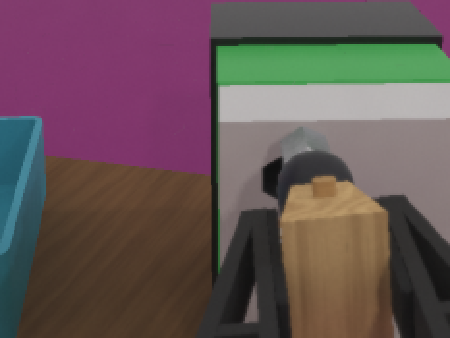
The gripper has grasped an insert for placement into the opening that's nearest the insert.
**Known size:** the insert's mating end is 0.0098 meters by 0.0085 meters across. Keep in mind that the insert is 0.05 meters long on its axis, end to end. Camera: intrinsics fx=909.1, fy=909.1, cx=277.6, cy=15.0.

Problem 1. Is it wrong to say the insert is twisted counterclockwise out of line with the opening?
No
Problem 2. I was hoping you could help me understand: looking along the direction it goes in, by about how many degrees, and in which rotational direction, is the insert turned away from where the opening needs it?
5° counterclockwise
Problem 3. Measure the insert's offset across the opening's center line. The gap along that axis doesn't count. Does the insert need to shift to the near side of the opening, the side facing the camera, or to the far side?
far
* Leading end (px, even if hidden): [303, 149]
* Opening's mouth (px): [284, 179]
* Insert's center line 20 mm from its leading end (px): [315, 196]
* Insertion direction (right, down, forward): [-0.06, -0.22, 0.97]
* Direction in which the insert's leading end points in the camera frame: [-0.07, -0.24, 0.97]
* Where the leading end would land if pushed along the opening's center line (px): [300, 134]
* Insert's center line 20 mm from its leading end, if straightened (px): [314, 194]
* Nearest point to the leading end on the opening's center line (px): [287, 195]
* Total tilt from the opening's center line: 1 degree
